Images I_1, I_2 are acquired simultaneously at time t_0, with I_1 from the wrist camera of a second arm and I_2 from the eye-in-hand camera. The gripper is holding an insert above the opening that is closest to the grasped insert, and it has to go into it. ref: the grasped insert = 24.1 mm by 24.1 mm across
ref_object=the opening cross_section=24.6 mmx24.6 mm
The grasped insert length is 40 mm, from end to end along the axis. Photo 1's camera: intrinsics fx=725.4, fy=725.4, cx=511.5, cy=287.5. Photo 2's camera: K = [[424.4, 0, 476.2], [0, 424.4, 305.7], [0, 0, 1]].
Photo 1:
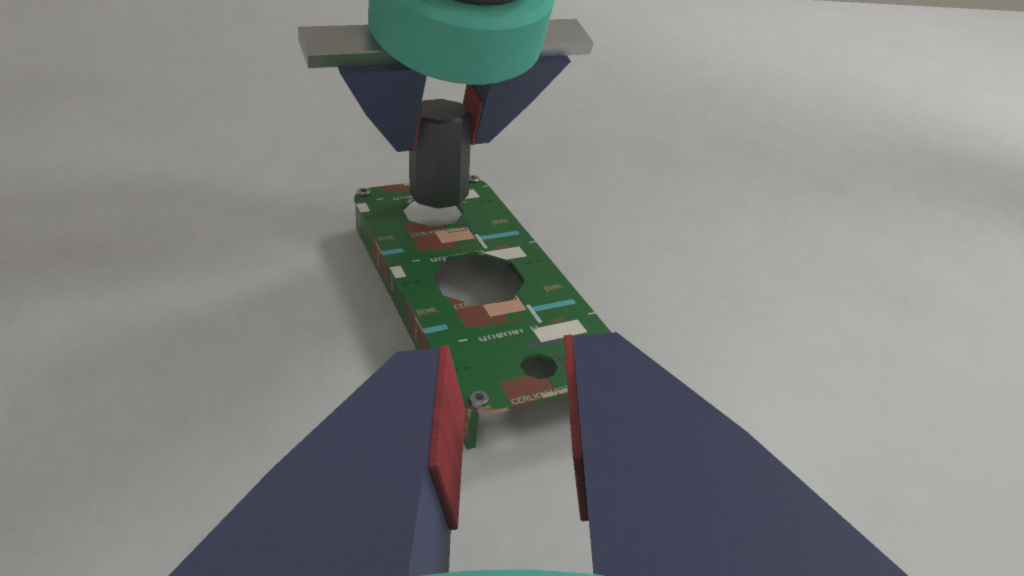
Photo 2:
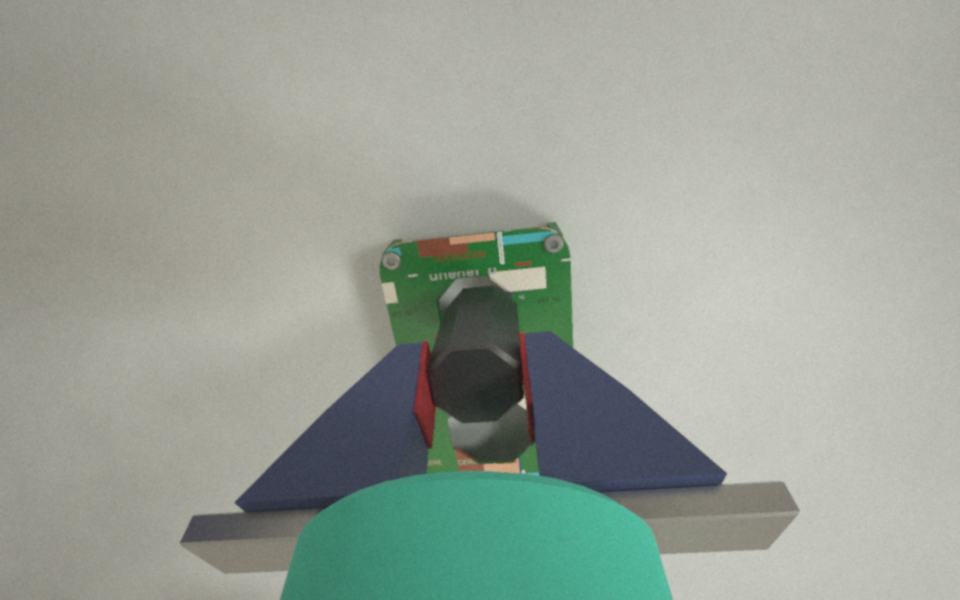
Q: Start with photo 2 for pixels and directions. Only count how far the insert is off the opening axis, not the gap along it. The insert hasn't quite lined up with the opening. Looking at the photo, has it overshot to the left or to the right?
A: It has overshot to the right.

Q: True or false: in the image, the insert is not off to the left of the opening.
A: True

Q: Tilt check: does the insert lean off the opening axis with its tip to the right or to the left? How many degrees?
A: right, 1°
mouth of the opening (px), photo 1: [432, 210]
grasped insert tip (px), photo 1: [439, 195]
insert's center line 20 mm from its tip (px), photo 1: [439, 154]
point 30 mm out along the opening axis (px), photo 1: [435, 148]
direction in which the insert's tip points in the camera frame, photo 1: [-0.07, 0.82, 0.57]
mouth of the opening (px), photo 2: [475, 310]
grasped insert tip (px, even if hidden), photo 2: [482, 318]
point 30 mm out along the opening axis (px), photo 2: [471, 355]
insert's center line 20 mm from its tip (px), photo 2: [479, 347]
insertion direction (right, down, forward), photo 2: [0.04, -0.42, 0.91]
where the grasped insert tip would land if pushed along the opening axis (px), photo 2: [483, 310]
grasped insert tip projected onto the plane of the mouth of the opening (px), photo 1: [438, 209]

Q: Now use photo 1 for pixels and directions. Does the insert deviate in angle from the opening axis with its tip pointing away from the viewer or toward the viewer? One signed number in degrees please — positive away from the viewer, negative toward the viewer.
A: -1

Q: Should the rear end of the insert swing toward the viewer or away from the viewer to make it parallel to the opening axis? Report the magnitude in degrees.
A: toward, 1°
